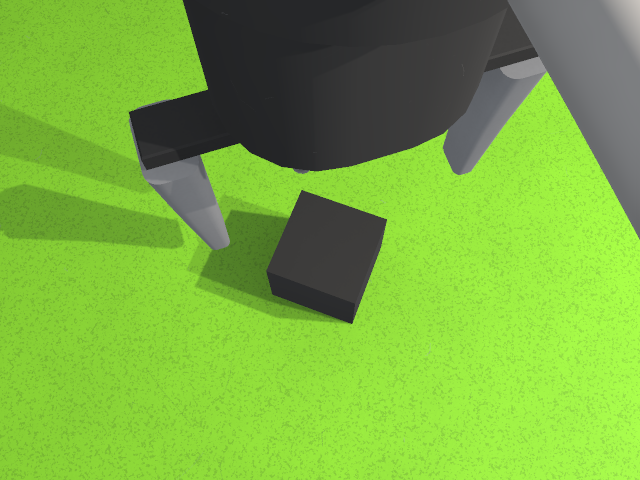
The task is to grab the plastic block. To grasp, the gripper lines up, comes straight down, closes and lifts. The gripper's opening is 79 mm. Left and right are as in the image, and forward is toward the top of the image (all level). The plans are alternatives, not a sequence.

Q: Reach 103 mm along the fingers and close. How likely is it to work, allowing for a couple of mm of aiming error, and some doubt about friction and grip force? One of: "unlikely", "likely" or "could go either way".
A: unlikely

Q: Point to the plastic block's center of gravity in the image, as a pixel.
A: (327, 258)

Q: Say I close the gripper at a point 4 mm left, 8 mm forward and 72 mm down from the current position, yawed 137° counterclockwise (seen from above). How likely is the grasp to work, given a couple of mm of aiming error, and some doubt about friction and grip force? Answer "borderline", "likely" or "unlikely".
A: unlikely

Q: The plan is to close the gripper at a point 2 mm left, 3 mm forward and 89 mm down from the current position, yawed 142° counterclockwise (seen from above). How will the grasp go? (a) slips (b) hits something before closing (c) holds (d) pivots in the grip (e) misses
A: c
